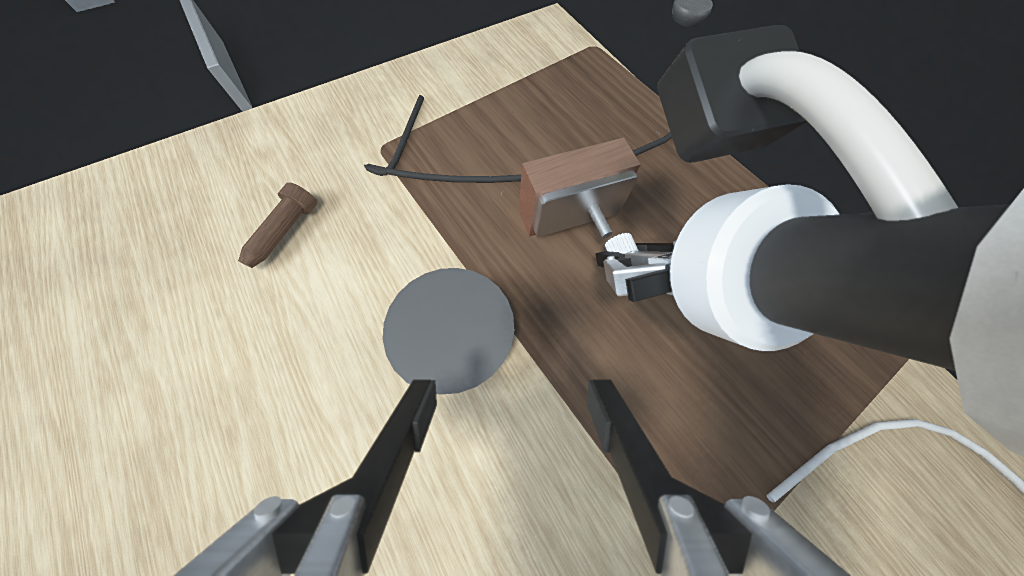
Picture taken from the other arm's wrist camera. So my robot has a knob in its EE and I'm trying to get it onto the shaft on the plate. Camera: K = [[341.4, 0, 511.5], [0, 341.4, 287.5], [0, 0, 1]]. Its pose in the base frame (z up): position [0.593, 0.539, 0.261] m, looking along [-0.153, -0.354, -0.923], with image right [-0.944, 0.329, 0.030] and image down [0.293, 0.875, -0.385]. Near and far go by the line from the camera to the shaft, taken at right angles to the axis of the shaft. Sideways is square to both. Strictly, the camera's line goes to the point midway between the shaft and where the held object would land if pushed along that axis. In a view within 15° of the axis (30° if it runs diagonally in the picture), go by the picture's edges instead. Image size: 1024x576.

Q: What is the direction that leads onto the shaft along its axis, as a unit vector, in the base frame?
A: [0.00, -1.00, 0.00]
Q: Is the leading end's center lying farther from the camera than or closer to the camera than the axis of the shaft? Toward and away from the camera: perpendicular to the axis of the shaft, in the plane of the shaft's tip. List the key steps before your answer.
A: Leading end at (617, 240), shaft at (607, 235)
Gap along the axis ≈ 6.5 mm
Pushed straight on, it lands at (614, 233)
Its miss has a component of 1.5 px farther from the camera
Scale that way ≈ 0.48 px/mm
Offset = 1.5 / 0.48 = 3.1 mm
Answer: farther
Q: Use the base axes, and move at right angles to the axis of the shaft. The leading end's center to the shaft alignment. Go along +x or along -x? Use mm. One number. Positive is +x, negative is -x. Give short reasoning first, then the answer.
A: Move right ≈ -5.1 mm, along [-0.87, 0.00, 0.48]
Move farther from the camera ≈ -3.1 mm, along [-0.48, 0.00, -0.87]
x: -5.1 × -0.87 + -3.1 × -0.48 = 5.9 mm
Answer: 5.9
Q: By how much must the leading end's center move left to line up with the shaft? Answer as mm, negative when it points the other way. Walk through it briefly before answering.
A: Leading end at (617, 240), shaft at (607, 235)
Gap along the axis ≈ 6.5 mm
Pushed straight on, it lands at (614, 233)
Its miss has a component of 6.8 px right
Scale that way ≈ 1.33 px/mm
Offset = 6.8 / 1.33 = 5.1 mm
Answer: 5.1
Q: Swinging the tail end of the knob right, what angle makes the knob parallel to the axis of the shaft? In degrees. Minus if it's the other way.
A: 4
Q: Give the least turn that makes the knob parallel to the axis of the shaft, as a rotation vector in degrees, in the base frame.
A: [2, 0, 3]
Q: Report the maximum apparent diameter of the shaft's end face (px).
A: 12
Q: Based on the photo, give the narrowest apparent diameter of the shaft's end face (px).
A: 4
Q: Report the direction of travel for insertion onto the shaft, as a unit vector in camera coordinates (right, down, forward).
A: [-0.33, -0.88, 0.35]
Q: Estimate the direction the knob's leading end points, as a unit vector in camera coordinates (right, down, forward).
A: [-0.28, -0.90, 0.33]
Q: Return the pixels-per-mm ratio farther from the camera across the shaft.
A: 0.5
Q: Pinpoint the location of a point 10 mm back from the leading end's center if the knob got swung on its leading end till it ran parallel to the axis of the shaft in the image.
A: (623, 250)
